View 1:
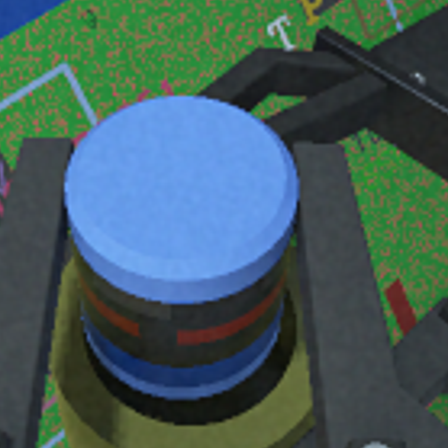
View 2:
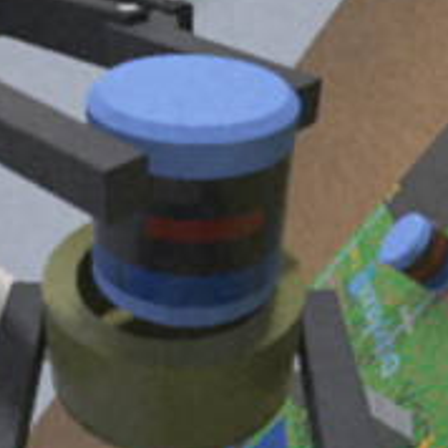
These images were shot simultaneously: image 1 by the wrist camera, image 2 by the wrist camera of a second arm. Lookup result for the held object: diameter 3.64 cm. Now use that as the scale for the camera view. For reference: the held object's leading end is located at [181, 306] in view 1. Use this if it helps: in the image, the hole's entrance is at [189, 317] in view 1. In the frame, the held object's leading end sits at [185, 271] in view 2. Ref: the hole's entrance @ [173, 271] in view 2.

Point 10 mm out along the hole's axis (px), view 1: [190, 287]
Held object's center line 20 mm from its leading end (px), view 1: [181, 242]
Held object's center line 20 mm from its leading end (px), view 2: [189, 183]
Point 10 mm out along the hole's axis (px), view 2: [174, 230]
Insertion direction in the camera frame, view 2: [-0.02, 0.87, 0.50]
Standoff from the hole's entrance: 0.5 mm
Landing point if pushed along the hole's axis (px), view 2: [185, 273]
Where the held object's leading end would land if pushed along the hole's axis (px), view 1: [181, 308]

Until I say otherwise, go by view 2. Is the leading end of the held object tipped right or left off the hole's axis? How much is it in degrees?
0°

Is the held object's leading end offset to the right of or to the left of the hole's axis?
Right

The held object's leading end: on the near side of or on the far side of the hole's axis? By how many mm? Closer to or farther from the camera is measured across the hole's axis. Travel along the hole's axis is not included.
0.3 mm to the near side
